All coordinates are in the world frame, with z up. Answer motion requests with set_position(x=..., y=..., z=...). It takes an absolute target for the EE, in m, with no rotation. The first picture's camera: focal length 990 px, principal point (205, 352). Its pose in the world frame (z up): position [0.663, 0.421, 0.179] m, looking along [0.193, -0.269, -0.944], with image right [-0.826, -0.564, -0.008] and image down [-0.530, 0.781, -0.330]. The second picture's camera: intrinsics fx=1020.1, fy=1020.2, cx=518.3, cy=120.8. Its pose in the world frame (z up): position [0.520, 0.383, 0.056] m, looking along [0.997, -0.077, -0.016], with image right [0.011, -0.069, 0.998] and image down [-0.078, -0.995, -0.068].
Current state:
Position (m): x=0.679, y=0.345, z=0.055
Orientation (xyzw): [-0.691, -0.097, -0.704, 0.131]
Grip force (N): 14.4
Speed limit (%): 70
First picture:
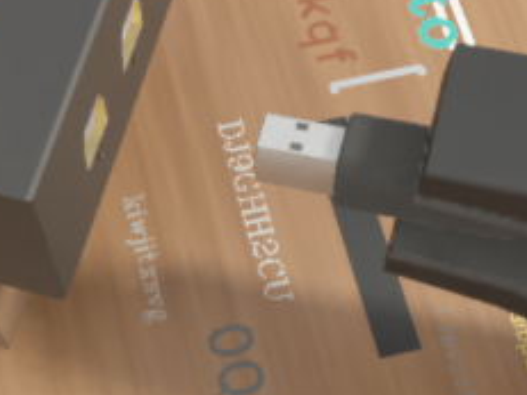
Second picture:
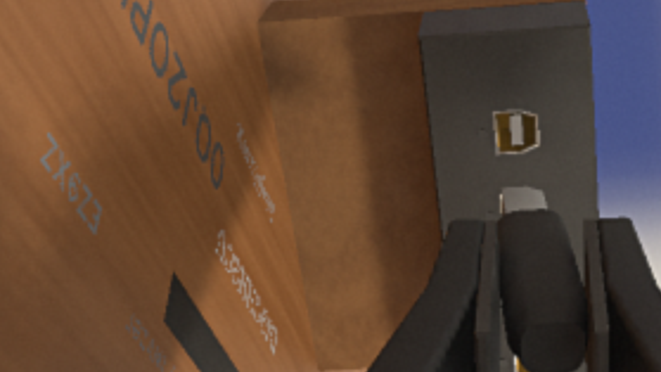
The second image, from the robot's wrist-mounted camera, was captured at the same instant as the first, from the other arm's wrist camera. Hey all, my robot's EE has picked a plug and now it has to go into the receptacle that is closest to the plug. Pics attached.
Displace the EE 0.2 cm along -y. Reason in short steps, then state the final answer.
Now at x=0.679, y=0.345, z=0.055
Move by x=0.000, y=-0.002, z=0.000
x: 0.679 + 0.000 = 0.679
y: 0.345 - 0.002 = 0.343
z: 0.055 + 0.000 = 0.055
Final answer: set_position(x=0.679, y=0.343, z=0.055)

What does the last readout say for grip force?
14.4 N
